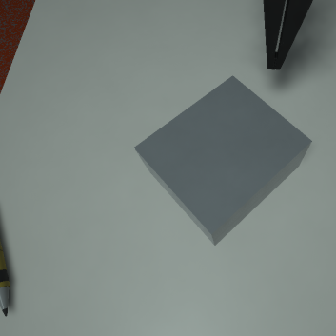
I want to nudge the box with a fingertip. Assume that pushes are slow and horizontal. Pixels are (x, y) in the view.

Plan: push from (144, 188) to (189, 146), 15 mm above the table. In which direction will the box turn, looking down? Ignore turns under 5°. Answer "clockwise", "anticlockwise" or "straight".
clockwise
